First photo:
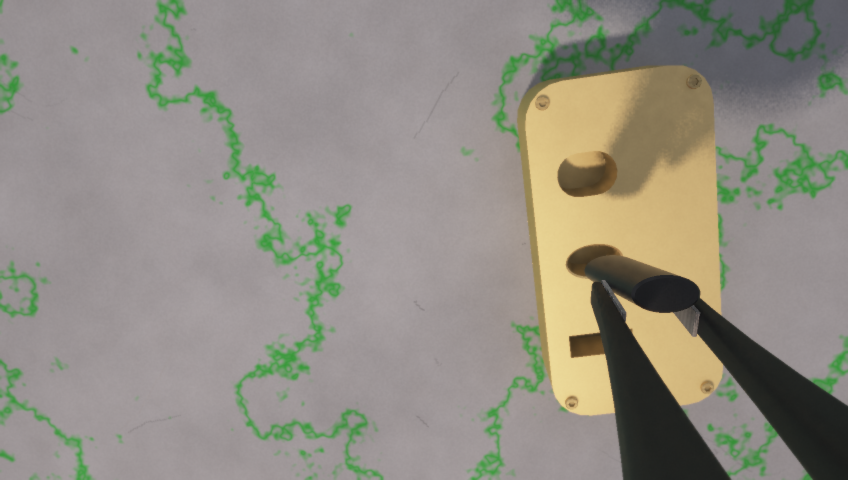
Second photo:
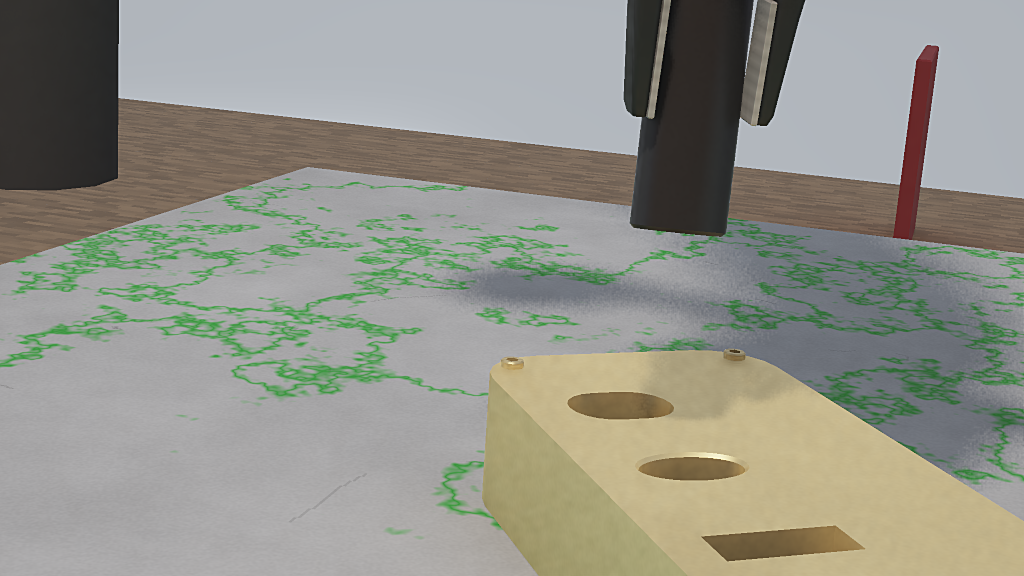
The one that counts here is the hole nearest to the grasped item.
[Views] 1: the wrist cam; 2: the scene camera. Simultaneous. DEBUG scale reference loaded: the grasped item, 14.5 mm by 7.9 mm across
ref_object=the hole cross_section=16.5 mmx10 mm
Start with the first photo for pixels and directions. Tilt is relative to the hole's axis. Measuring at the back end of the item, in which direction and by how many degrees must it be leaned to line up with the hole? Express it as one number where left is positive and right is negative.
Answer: +4°
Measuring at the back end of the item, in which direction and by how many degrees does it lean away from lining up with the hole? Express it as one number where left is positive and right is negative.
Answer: -4°
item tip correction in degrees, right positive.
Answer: 4
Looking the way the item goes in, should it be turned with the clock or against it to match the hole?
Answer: Against it
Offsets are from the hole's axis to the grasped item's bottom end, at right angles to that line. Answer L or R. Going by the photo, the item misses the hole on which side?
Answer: L
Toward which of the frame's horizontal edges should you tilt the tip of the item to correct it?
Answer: Toward the top edge
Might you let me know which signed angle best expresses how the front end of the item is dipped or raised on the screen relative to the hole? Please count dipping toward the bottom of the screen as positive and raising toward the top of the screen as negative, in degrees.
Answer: +9°
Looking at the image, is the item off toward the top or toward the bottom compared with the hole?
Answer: It's off toward the top of the image.
